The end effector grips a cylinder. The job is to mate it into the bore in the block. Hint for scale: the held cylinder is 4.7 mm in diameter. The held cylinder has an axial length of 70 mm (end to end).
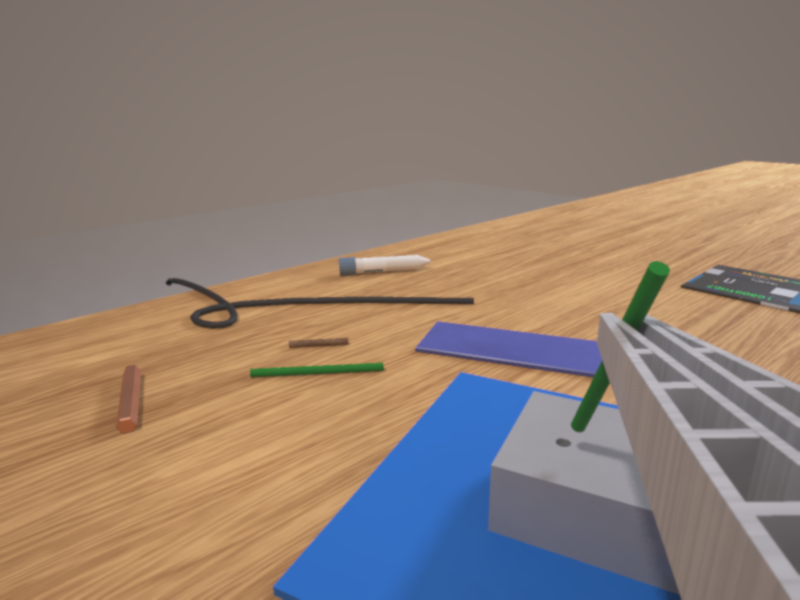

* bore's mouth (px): [563, 442]
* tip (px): [578, 426]
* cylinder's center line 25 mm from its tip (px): [600, 381]
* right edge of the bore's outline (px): [570, 443]
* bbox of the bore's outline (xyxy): [555, 438, 570, 446]
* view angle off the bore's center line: 56.7 degrees
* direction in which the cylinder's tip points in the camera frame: [-0.02, 0.67, 0.74]
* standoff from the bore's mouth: 9.7 mm
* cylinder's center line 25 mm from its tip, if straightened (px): [585, 354]
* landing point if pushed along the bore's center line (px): [575, 451]
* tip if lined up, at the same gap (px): [565, 416]
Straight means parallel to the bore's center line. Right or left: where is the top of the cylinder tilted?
right
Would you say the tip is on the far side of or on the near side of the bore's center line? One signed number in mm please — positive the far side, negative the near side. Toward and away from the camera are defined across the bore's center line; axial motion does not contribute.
-4.3
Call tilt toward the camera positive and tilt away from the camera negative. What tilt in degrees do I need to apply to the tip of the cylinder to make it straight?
+25.9°
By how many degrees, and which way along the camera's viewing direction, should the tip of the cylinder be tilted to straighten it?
25.9° toward the camera
